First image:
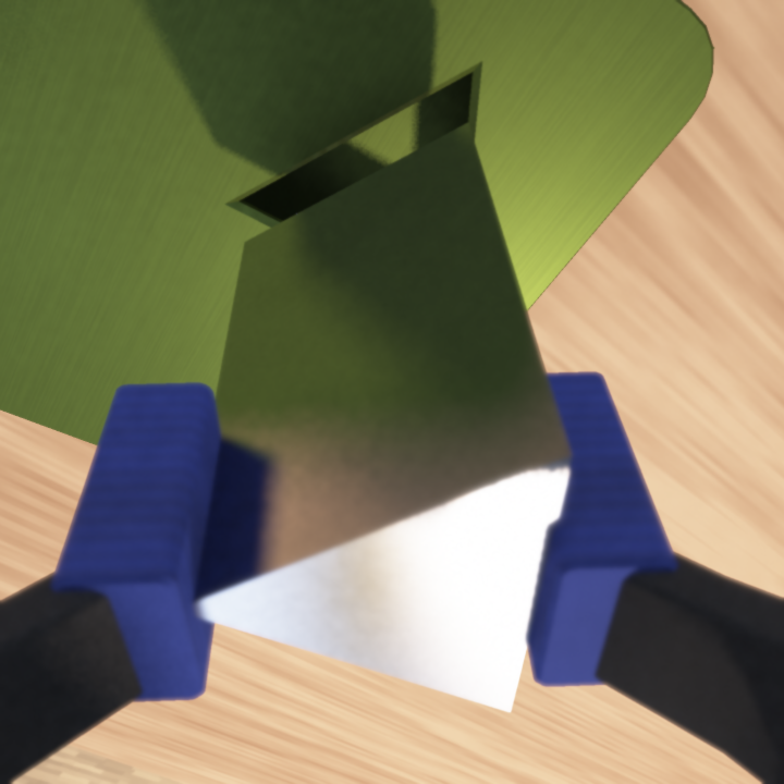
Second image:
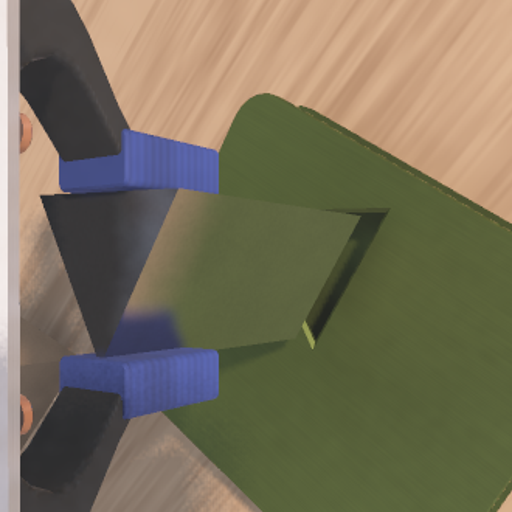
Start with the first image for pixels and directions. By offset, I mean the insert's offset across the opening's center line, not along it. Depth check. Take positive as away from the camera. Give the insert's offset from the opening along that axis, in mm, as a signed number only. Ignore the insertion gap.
+0.8
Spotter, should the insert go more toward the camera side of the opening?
Yes
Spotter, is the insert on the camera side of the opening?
No
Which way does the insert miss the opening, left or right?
left
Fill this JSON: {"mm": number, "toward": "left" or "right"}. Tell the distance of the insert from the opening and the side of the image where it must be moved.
{"mm": 0.6, "toward": "right"}
